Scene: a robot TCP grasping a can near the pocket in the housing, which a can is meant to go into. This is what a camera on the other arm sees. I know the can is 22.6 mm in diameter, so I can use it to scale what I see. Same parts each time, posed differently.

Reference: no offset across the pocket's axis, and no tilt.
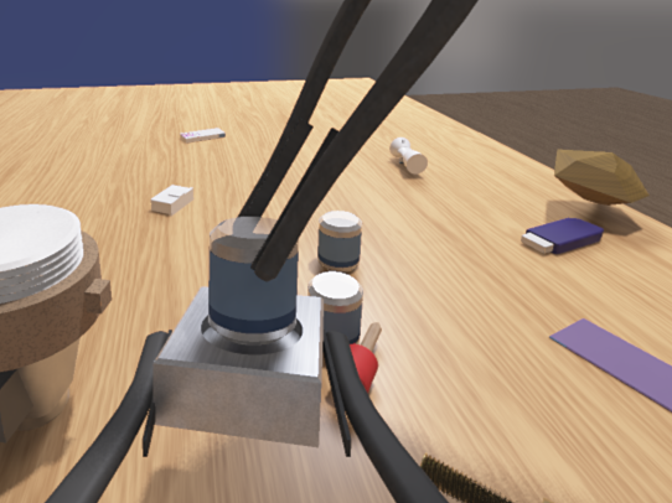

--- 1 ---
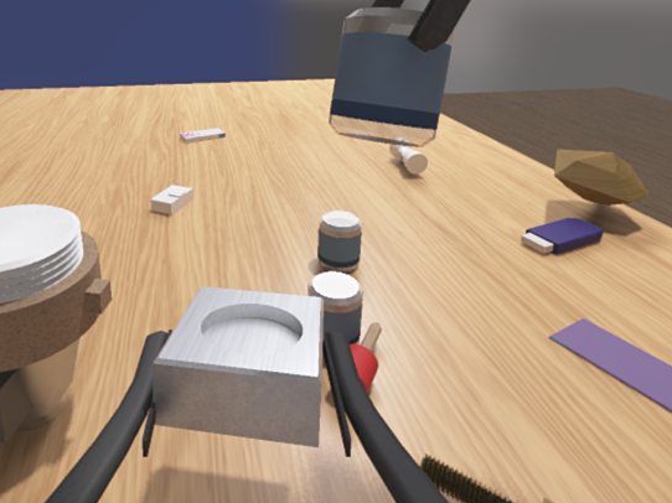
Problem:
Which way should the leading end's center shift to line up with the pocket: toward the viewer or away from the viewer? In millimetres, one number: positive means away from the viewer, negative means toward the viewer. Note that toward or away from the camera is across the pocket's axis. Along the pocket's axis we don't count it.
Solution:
11

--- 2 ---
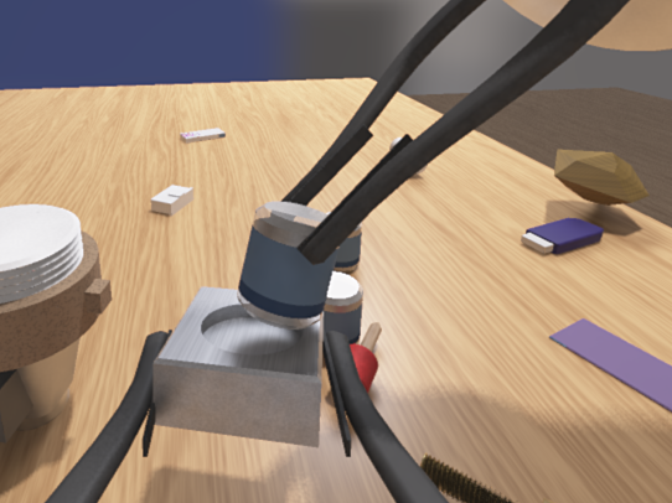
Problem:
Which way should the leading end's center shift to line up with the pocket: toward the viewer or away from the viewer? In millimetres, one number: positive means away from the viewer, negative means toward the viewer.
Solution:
-1

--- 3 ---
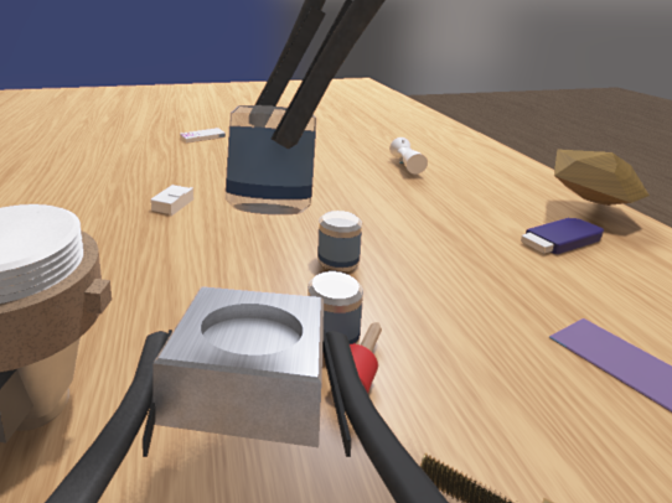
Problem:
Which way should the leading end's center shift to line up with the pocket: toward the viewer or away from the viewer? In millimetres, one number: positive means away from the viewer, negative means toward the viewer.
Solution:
-5

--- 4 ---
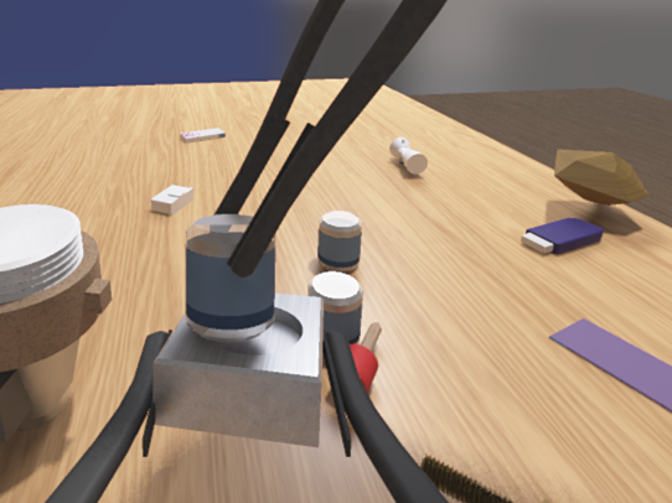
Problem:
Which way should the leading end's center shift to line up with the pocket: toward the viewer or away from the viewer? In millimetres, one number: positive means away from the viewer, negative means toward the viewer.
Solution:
1

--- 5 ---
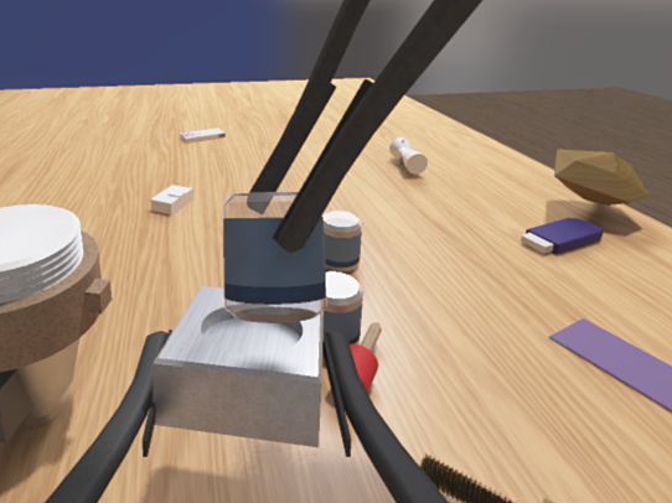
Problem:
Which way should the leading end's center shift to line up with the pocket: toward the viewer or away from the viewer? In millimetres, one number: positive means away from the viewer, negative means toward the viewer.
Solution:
17

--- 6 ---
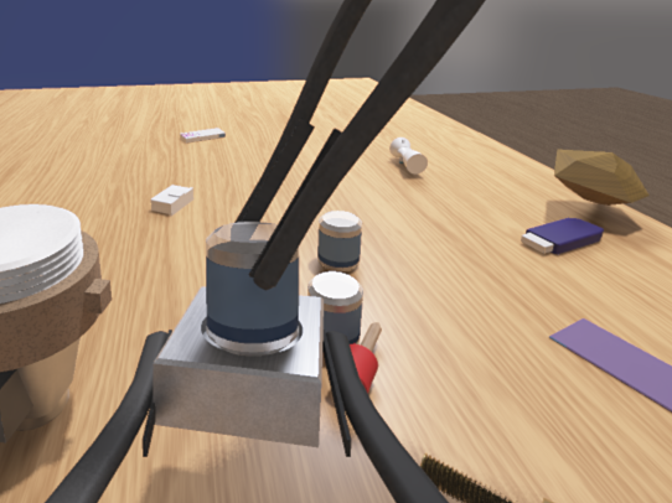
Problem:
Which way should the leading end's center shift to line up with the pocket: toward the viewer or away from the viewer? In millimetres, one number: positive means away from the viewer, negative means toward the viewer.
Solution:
6

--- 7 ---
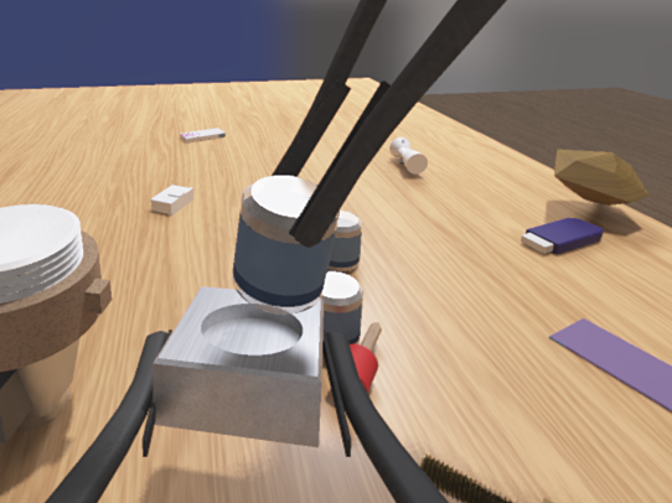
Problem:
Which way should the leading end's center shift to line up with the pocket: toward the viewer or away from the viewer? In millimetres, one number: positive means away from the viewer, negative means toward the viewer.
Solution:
3
